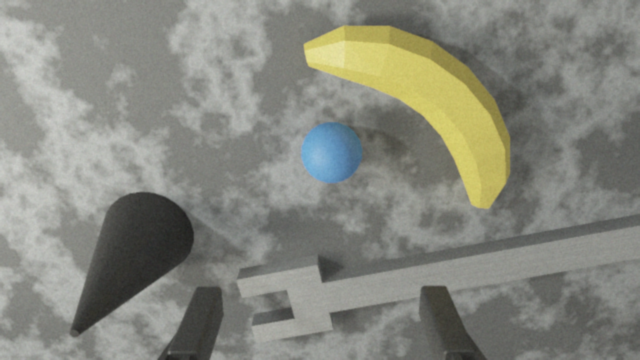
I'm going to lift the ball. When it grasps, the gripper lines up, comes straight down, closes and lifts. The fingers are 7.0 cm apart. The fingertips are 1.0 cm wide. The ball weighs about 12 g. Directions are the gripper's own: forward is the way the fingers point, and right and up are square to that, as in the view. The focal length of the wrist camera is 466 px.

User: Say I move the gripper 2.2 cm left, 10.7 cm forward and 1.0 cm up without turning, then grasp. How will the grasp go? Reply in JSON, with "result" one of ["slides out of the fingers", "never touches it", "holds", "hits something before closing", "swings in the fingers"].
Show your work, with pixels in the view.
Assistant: Open fingertips: (219, 174) and (343, 173)
Their height above the table: 1.4 cm
Way in: a finger hits the ball at (345, 172).
Answer: {"result": "hits something before closing"}

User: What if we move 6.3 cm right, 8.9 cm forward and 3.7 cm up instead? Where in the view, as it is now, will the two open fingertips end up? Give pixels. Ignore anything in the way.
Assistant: (376, 134) and (514, 134)

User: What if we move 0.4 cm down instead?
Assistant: (223, 310) and (418, 309)
